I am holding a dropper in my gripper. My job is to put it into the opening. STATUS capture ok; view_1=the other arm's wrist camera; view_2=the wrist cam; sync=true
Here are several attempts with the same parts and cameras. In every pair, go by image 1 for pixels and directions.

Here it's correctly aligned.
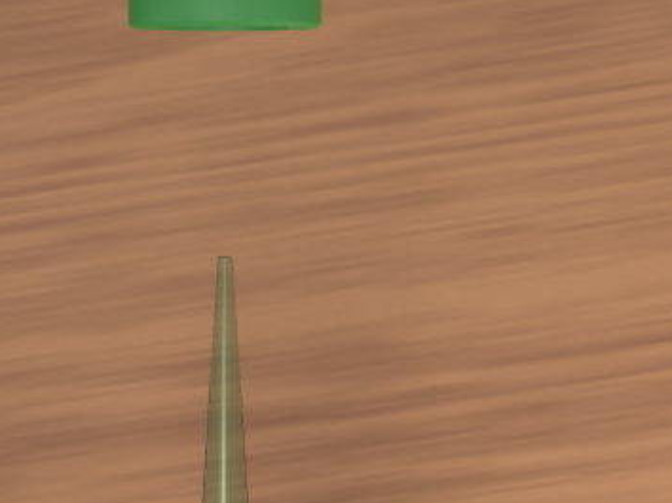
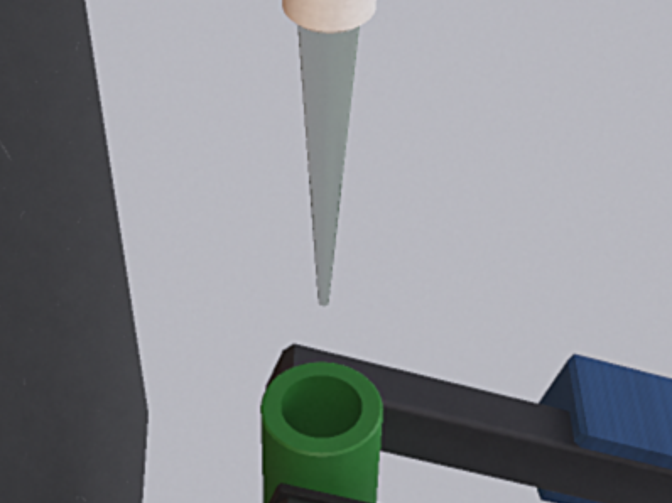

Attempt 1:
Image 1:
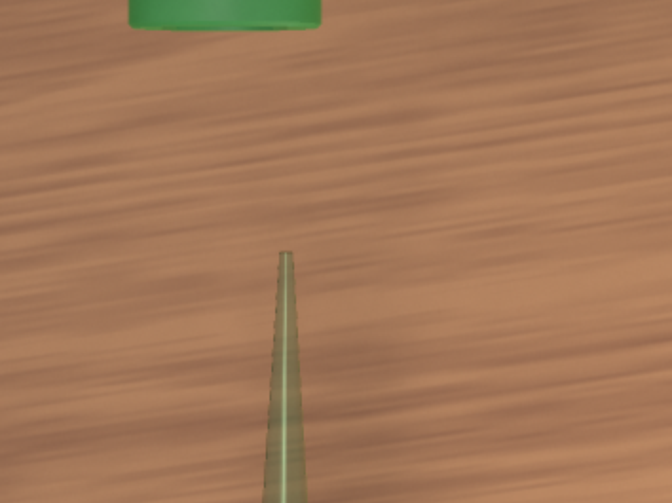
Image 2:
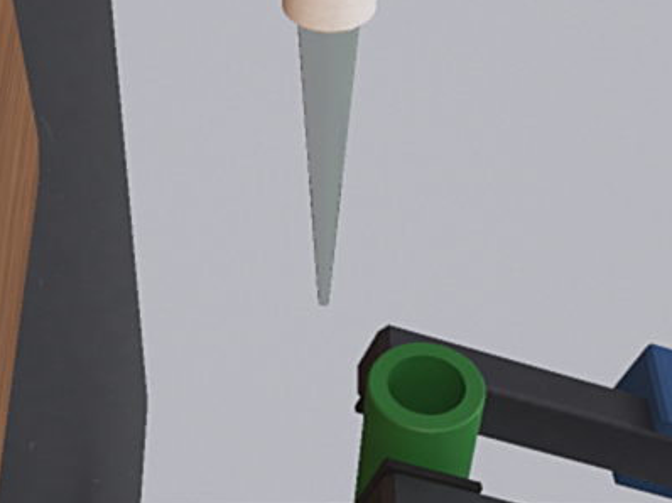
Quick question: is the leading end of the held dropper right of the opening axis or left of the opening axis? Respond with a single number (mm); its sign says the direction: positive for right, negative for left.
6.8
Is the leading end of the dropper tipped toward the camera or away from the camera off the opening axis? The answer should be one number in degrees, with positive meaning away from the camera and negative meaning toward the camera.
-2
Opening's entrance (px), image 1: [224, 28]
